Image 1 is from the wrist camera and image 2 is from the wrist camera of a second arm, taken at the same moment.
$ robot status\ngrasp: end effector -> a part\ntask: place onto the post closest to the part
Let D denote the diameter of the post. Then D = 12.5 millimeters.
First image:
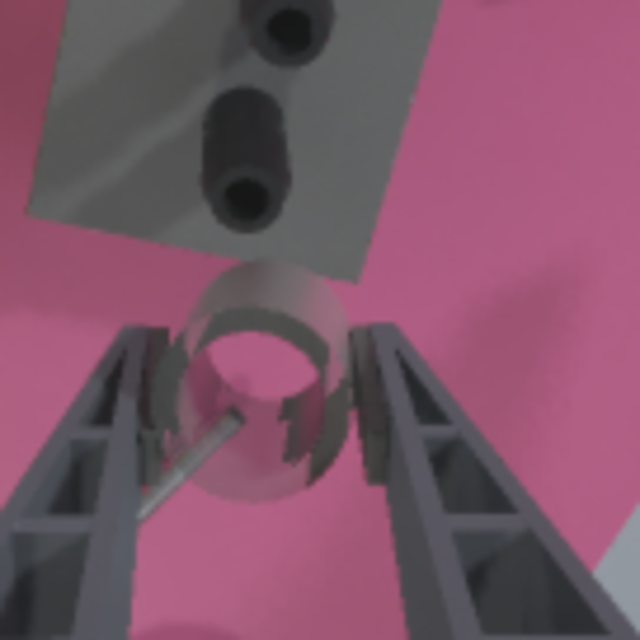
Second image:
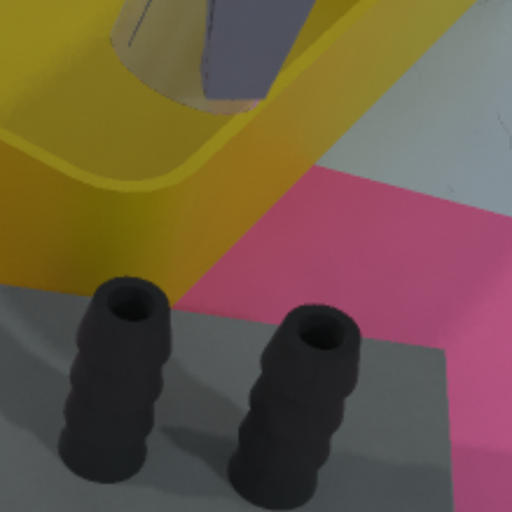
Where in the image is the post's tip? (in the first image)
[246, 200]

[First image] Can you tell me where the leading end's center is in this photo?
[268, 339]

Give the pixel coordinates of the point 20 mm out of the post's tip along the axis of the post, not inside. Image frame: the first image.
[248, 267]

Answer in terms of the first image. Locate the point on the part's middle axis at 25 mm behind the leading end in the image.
[251, 403]

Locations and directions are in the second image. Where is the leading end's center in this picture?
[184, 66]

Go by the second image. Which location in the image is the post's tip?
[131, 303]

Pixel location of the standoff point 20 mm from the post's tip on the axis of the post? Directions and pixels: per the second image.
[156, 180]

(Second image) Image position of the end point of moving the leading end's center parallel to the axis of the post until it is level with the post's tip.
[134, 313]

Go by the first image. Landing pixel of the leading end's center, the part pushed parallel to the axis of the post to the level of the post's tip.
[260, 199]

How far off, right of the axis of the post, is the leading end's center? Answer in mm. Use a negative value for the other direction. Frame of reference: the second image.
+0.6

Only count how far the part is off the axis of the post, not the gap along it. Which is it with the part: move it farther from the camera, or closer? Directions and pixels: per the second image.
Move it farther from the camera, 1.7 mm.

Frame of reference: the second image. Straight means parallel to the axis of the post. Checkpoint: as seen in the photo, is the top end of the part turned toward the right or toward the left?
right

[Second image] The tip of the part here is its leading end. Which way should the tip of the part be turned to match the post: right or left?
Right

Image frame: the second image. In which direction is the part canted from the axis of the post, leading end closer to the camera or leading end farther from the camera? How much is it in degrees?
Closer, 9.8°

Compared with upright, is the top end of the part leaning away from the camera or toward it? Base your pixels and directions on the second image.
away
